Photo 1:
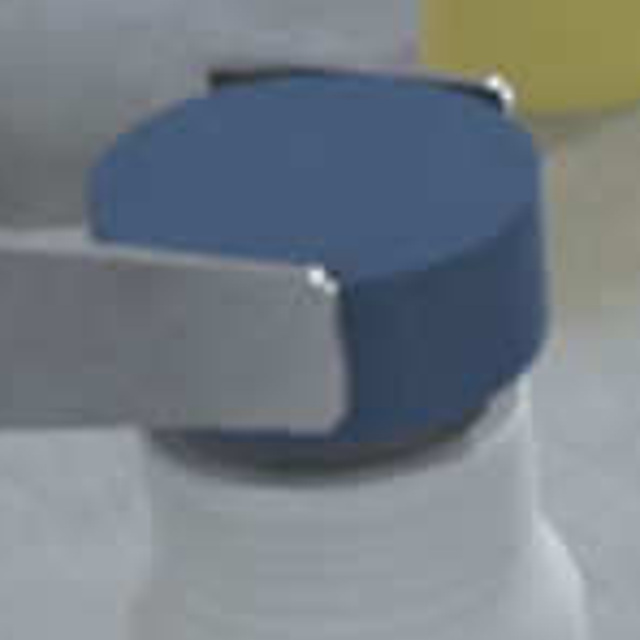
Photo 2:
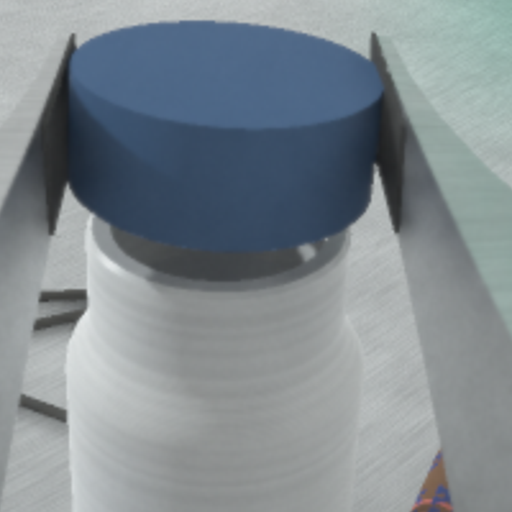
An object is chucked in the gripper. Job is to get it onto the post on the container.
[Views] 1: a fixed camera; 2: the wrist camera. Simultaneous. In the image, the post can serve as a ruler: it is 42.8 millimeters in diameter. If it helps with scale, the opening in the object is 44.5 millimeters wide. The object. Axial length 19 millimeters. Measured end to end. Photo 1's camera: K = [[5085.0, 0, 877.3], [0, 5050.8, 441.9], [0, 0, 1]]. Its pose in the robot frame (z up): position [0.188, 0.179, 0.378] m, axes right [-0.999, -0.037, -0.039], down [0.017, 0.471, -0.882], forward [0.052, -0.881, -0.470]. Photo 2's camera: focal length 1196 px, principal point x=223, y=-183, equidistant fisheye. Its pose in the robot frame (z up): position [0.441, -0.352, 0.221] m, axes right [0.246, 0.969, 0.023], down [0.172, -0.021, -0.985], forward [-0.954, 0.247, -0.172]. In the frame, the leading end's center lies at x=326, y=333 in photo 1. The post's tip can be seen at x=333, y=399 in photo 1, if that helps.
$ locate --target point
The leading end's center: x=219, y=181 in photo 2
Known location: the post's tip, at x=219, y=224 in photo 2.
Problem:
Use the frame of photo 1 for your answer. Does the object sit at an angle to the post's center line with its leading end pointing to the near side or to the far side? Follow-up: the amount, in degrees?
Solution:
3 deg to the far side

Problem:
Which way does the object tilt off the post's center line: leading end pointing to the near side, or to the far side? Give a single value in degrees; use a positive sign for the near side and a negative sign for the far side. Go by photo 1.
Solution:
-3

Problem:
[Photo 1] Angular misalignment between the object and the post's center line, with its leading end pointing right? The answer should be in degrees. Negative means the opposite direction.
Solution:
-1

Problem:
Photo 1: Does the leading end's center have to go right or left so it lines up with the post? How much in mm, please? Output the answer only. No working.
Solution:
0.0 mm

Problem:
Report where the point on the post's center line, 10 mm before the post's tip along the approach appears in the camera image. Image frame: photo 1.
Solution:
x=324, y=318

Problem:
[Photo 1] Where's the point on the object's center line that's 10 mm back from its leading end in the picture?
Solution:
x=319, y=253

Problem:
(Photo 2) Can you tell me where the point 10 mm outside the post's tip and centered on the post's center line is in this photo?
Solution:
x=220, y=170

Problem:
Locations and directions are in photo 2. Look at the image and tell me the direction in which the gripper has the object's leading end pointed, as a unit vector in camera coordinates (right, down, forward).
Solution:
[-0.07, 0.99, 0.13]

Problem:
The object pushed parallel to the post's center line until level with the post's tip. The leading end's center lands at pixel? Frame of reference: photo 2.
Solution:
x=218, y=225

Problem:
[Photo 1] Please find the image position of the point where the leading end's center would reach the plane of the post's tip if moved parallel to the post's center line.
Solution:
x=332, y=399
